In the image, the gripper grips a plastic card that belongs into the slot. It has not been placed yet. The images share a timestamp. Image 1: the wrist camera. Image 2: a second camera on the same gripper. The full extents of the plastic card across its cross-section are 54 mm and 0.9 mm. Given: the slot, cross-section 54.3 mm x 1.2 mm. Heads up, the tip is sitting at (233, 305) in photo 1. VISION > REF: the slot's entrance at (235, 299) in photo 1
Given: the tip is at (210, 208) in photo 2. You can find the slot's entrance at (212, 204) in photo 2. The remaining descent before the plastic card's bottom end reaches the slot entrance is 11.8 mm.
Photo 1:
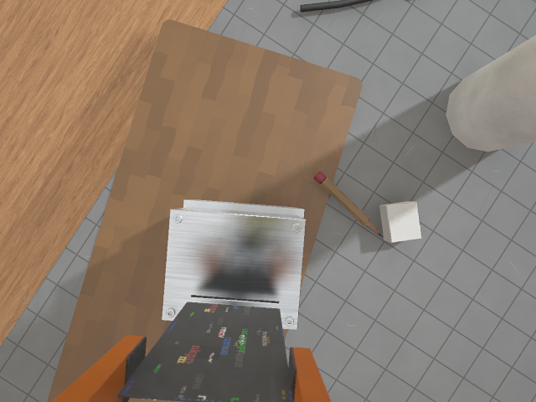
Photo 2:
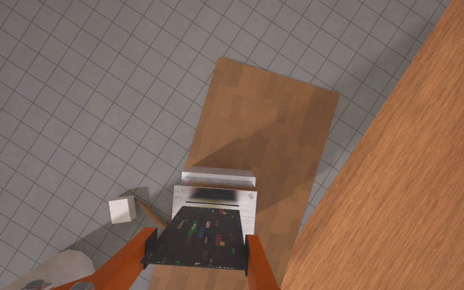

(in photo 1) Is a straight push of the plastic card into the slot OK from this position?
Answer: Yes. It's lined up and straight, so slide it straight in.
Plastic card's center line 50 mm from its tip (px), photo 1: (221, 346)
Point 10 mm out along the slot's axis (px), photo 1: (233, 304)
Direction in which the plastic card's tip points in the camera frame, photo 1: [-0.01, -0.01, 1.00]
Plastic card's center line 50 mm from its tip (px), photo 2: (203, 232)
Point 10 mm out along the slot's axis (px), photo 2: (211, 207)
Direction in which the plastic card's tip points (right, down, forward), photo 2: [-0.01, -0.01, 1.00]
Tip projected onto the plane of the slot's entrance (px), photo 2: (212, 204)
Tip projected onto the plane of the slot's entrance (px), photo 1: (235, 299)
